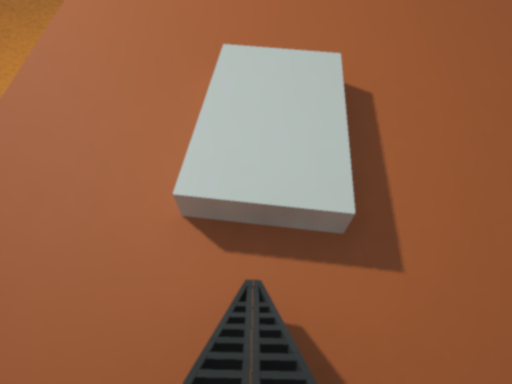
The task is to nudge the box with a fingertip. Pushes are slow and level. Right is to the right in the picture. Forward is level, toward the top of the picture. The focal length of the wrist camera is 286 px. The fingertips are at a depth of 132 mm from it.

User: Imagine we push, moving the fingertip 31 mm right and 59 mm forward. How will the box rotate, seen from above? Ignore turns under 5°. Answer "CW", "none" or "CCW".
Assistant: CCW

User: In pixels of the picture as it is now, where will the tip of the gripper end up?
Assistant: (307, 186)

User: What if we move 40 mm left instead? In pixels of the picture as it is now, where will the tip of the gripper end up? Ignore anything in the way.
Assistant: (166, 288)

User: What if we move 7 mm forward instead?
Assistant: (252, 274)
